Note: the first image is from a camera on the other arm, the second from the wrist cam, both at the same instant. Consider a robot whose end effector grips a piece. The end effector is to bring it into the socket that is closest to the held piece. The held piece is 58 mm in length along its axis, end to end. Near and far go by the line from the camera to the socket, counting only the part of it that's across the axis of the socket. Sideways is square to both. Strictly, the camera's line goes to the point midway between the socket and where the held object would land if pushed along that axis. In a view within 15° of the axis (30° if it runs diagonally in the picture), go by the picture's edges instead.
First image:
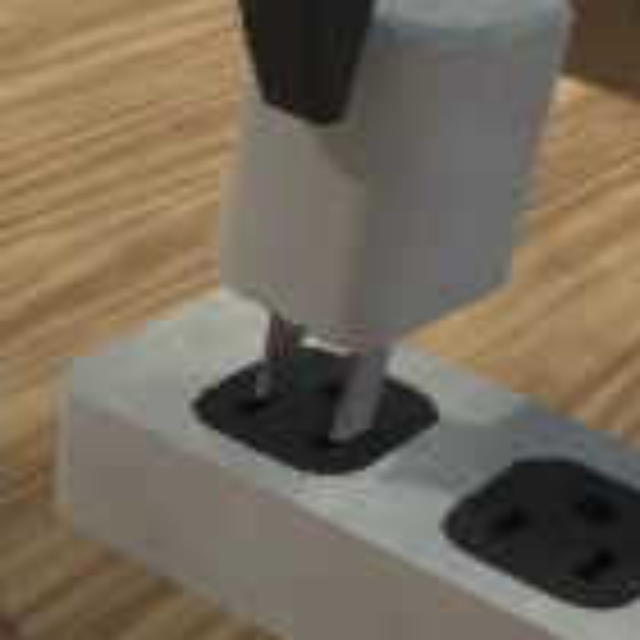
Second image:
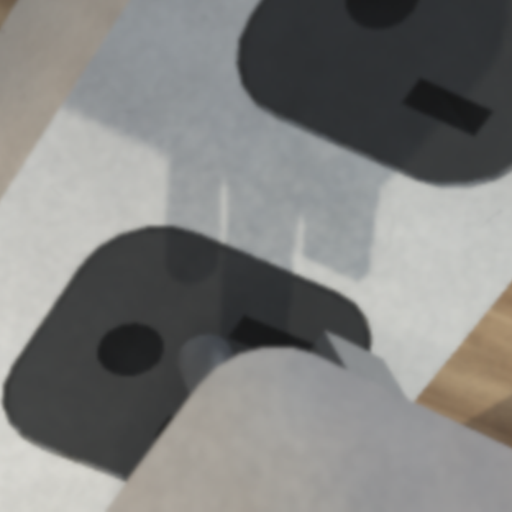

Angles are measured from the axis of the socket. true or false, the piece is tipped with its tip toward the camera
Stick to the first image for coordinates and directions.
false
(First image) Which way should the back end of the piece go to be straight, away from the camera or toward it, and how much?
Away from the camera, 2 degrees.
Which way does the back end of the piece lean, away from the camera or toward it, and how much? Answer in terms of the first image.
Toward the camera, 2 degrees.
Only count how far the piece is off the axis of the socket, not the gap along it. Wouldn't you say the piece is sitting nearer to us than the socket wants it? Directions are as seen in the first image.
Yes
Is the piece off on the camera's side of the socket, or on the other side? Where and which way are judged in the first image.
the camera's side
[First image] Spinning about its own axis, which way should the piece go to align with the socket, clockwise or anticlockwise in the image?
It should go anticlockwise.
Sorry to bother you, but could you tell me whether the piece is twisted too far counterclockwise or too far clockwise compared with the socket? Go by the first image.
Clockwise
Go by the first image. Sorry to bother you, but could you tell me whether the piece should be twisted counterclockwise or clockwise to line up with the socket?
Counterclockwise
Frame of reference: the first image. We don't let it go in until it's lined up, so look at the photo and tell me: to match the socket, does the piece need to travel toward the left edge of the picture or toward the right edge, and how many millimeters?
Toward the left edge, 2.5 mm
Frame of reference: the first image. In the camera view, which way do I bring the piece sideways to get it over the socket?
To the left
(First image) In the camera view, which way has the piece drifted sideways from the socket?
To the right
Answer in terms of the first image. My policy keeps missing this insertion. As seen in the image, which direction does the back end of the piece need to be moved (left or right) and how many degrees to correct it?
Left, 3 degrees
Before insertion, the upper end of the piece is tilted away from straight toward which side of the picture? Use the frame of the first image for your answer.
Right
